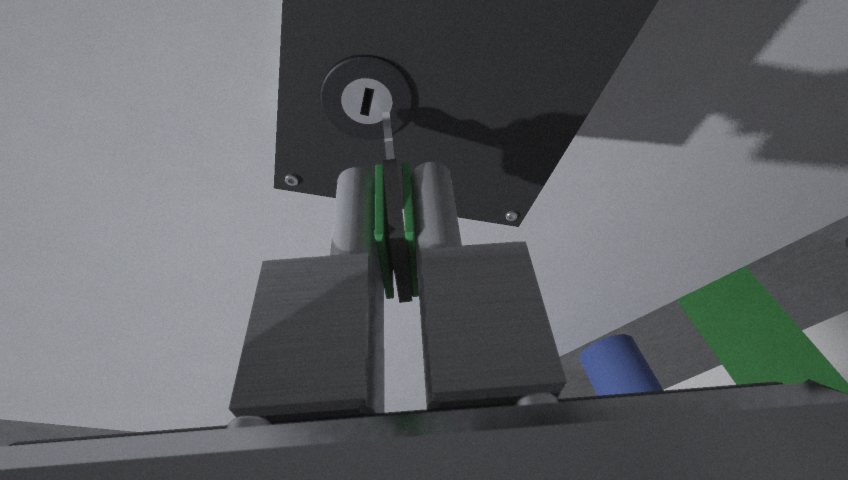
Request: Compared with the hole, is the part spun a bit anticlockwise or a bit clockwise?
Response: anticlockwise

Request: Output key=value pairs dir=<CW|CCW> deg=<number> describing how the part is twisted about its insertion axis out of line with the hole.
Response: dir=CCW deg=18

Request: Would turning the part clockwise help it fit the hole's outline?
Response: Yes.

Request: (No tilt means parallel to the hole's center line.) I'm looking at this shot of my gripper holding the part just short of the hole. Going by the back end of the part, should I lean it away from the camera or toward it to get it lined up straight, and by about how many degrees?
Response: Toward the camera, 8°

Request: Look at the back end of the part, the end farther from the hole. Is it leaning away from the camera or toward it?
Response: Away

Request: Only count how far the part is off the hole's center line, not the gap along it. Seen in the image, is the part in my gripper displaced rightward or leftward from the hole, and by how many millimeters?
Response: Rightward, 5.3 mm

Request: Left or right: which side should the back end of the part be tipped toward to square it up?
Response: Left

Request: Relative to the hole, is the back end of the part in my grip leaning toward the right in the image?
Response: Yes

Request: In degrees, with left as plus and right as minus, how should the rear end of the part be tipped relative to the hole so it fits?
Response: +4°

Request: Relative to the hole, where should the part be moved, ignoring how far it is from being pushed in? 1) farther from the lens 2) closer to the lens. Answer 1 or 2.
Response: 2
